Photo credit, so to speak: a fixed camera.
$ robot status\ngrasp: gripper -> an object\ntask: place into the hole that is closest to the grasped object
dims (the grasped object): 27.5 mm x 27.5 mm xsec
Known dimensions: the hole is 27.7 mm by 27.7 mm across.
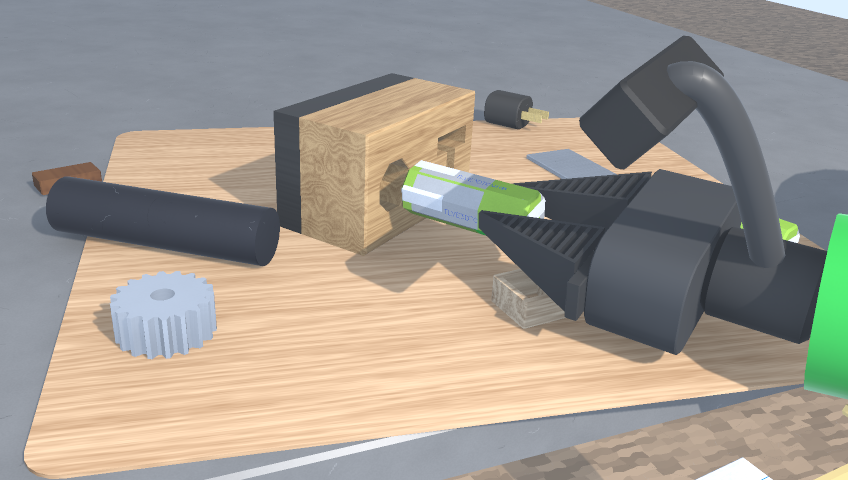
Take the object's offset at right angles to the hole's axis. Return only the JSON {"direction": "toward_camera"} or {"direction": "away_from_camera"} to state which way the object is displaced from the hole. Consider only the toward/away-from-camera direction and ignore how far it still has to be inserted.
{"direction": "away_from_camera"}
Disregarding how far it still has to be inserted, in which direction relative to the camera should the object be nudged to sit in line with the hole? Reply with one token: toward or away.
toward
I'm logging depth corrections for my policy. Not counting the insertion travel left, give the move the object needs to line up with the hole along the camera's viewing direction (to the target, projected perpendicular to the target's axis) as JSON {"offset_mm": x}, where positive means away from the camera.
{"offset_mm": -4}
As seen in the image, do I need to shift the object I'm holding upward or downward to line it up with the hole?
downward
